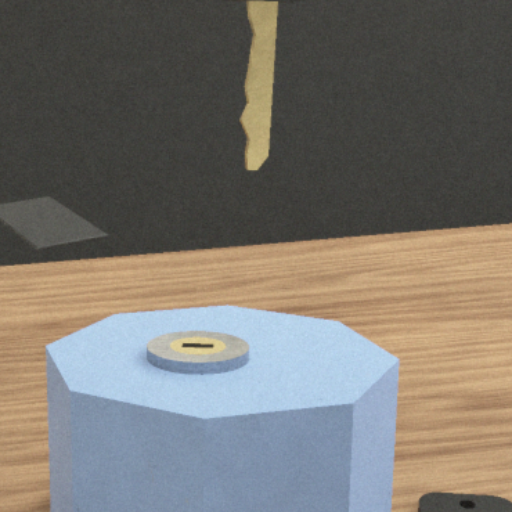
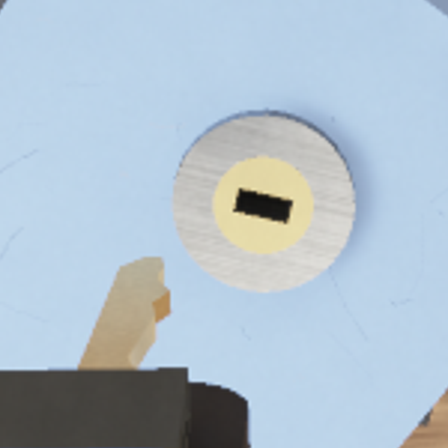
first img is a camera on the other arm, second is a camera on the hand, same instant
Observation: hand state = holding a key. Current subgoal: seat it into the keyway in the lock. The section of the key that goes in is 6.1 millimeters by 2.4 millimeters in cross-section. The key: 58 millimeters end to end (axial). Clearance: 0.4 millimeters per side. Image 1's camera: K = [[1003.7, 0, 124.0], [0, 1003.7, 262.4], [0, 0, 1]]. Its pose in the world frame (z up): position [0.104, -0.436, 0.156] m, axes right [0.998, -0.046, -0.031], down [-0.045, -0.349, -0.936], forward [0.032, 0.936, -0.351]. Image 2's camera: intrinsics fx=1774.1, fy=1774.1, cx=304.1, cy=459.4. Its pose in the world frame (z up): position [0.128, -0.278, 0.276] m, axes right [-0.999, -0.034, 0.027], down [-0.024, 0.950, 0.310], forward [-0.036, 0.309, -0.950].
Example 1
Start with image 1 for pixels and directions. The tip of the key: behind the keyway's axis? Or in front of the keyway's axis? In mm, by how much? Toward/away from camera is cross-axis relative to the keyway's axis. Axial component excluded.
in front, 4 mm
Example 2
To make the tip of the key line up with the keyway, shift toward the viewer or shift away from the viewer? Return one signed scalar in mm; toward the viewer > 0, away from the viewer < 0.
-4
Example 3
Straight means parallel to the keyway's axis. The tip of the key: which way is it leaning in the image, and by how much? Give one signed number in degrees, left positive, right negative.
2°
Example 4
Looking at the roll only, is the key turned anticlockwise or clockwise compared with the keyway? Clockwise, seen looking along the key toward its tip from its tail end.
anticlockwise
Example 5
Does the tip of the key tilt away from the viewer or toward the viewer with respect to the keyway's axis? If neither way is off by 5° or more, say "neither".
neither
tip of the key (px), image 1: (251, 169)
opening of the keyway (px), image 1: (197, 345)
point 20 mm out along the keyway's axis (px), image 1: (198, 255)
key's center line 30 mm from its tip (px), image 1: (260, 17)
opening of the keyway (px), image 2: (263, 205)
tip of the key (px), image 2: (154, 267)
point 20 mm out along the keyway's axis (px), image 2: (259, 259)
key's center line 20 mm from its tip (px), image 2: (127, 341)
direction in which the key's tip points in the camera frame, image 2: [0.04, -0.43, 0.90]
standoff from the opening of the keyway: 39 mm
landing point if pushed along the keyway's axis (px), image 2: (180, 160)
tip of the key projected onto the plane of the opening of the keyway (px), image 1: (248, 352)
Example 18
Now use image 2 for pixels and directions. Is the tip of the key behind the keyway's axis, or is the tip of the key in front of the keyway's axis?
in front
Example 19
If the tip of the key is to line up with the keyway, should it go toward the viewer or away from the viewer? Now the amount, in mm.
away, 4 mm
